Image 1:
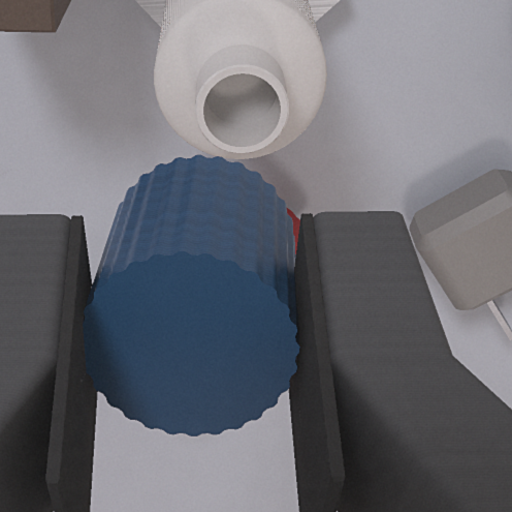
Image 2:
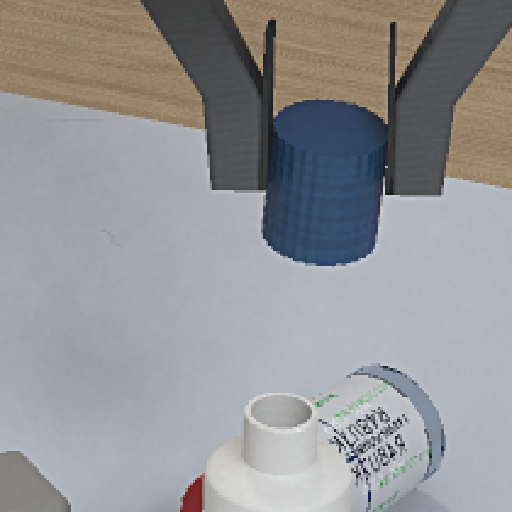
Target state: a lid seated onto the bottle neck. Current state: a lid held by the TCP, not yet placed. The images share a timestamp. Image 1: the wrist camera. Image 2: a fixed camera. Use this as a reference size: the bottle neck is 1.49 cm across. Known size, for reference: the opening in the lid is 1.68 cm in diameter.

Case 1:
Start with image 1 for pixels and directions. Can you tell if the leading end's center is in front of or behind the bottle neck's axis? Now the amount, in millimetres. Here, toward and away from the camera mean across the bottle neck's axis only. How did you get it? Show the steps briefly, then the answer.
Image 1: leading end at (203, 239), bottle neck at (242, 111)
Image 2: leading end at (319, 235), bottle neck at (281, 411)
Let g be the gap along the axis, d the offset away from image 1's camera, and s the offset to the right in image 1
s ≈ -5.6 mm
In image 1 it looks 15.1 mm out along the axis: 0.36 g + 0.93 d + 0.05 s = 15.1
In image 2 it looks 34.1 mm out along the axis: 0.85 g + 0.53 d - 0.01 s = 34.1
Solving: g = 39.2 mm, d = 1.4 mm
Final answer: behind, 1.4 mm
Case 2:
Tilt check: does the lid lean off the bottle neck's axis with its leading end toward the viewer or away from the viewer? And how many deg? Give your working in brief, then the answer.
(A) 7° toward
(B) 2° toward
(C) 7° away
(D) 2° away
Leading end at (203, 239)
20 mm back along its center line: (191, 328)
If it were straight, that would be at (200, 333)
The difference has a component of 4.7 px toward the viewer
At about 7.94 px/mm, that's 4.7 / 7.94 = 0.6 mm
Its rear end leans asin(0.6 / 20) = 2° that way, so its leading end points away from the viewer
Final answer: D
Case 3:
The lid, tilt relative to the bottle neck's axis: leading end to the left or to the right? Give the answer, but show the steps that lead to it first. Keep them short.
Leading end at (203, 239)
20 mm back along its center line: (191, 328)
If it were straight, that would be at (200, 333)
The difference has a component of 9.6 px to the left
At about 9.59 px/mm, that's 9.6 / 9.59 = 1.0 mm
Its rear end leans asin(1.0 / 20) = 3° that way, so its leading end points to the right
Final answer: right
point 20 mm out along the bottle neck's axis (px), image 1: (245, 164)
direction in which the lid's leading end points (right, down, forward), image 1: [0.08, -0.50, 0.86]
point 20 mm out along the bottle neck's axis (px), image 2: (285, 324)
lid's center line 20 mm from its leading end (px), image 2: (329, 145)
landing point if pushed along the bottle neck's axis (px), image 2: (309, 409)
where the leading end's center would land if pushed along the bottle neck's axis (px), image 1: (206, 118)
